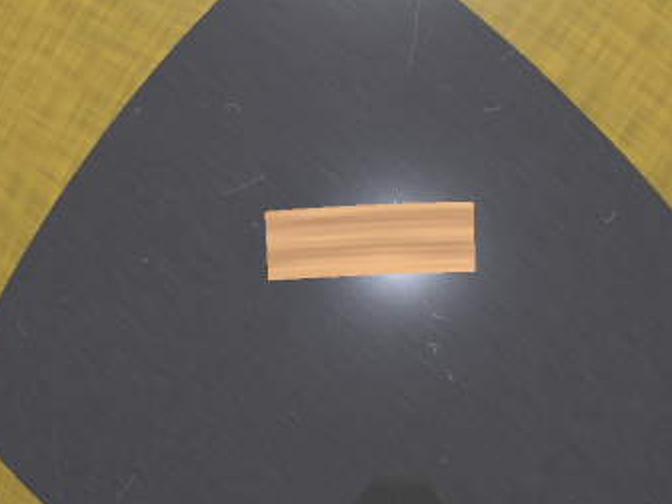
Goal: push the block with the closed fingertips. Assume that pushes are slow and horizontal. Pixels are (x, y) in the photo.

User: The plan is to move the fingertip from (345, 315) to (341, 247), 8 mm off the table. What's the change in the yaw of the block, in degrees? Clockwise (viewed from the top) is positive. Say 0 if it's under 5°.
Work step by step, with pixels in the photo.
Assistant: In the photo, it goes mostly up.
The center of mass is at (370, 240).
The push's line passes left of the center of mass.
Pushing up, left of the center of mass, turns it clockwise.
Answer: 19
